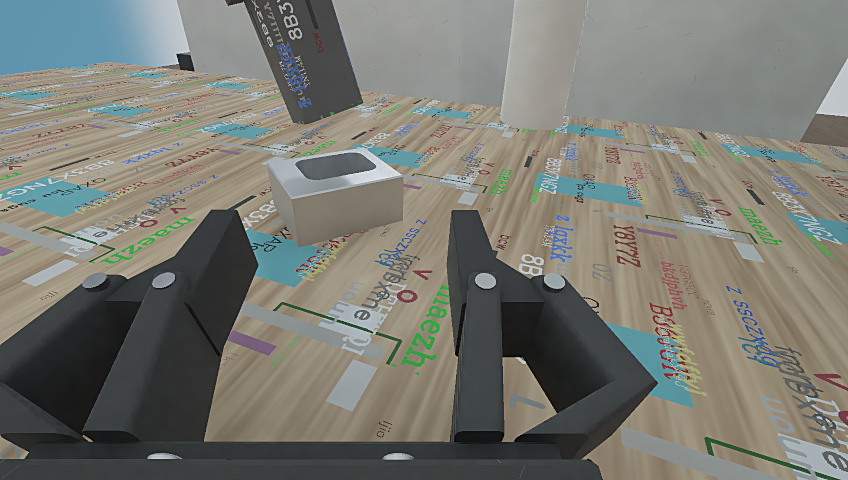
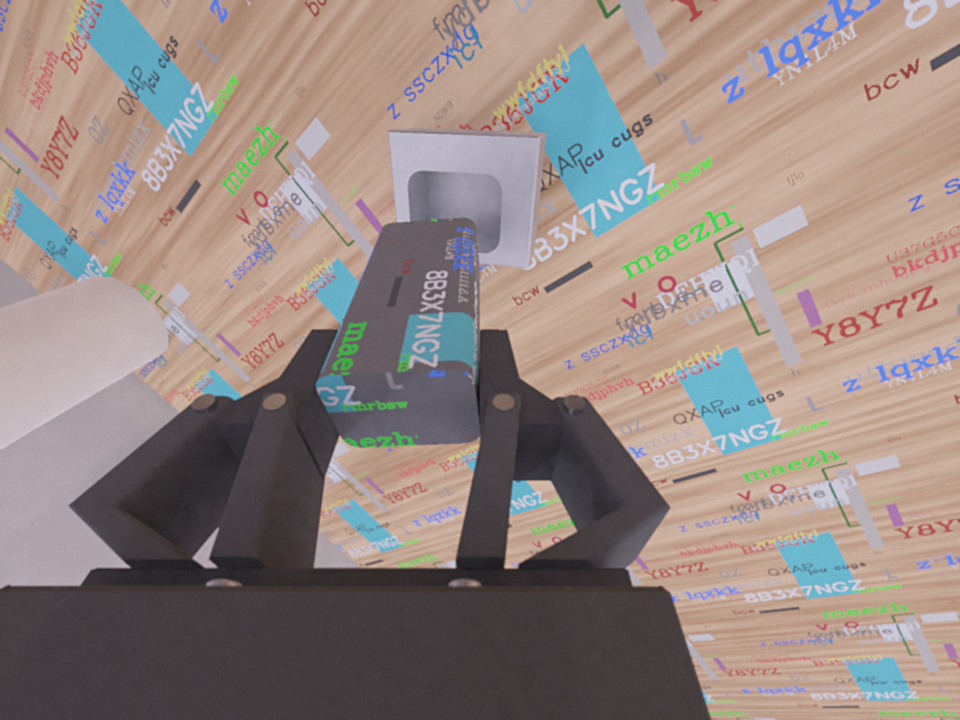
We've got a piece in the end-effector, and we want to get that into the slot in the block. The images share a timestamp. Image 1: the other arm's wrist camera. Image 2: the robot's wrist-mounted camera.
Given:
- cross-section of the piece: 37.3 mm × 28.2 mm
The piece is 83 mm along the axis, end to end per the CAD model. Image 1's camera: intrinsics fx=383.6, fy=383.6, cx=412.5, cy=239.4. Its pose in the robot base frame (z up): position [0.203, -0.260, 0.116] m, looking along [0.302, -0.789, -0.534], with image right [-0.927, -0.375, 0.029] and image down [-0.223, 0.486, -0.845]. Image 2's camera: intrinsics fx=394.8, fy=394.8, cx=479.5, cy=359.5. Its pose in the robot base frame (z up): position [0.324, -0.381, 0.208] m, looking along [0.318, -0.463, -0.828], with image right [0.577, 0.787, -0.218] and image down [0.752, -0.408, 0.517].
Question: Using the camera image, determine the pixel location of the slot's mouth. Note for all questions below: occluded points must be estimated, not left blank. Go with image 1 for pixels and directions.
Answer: (335, 165)
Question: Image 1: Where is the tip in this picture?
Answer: (327, 112)
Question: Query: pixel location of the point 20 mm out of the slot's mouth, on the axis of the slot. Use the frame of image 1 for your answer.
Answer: (333, 131)
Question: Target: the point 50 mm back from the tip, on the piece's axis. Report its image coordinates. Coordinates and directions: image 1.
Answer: (293, 15)
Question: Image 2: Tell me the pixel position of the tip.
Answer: (432, 253)
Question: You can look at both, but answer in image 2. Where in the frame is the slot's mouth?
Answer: (454, 213)
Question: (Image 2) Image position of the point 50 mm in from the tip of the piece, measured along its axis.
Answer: (418, 330)
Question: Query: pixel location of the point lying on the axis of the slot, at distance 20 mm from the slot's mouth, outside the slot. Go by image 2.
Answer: (440, 223)
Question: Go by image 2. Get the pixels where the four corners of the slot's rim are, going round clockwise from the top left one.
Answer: (406, 169), (503, 174), (499, 254), (411, 246)
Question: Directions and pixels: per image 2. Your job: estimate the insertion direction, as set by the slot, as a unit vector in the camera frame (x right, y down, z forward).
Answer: [0.22, -0.52, 0.83]
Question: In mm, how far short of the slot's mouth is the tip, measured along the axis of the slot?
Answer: 28 mm
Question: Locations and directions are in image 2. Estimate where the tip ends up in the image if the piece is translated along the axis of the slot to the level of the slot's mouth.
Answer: (451, 236)
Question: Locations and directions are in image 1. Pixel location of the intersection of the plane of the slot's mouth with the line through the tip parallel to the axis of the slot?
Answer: (331, 159)
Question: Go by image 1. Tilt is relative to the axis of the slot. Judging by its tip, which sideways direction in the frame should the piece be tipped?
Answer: Left
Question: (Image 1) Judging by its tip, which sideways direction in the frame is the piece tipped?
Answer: Right
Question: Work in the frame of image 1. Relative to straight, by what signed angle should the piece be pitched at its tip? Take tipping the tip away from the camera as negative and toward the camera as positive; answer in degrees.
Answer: -6°
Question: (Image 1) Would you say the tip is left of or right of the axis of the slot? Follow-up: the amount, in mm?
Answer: Left, 2 mm
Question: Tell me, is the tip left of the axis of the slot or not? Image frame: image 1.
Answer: Yes
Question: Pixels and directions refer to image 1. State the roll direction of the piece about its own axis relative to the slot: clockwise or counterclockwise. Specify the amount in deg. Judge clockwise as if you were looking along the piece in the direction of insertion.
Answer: Counterclockwise, 4 deg
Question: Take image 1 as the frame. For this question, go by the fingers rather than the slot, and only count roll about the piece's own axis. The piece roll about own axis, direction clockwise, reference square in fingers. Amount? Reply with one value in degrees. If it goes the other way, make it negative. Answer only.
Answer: -4
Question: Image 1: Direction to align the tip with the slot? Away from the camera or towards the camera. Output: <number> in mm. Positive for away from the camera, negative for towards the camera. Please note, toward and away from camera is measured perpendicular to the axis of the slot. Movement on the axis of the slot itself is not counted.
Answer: -10
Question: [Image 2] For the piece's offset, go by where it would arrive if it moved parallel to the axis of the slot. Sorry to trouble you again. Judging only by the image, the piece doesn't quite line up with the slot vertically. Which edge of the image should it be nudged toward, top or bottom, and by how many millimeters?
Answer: Top, 10 mm
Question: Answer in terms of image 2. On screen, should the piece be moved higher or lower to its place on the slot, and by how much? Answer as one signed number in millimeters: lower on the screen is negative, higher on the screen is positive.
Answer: +10 mm
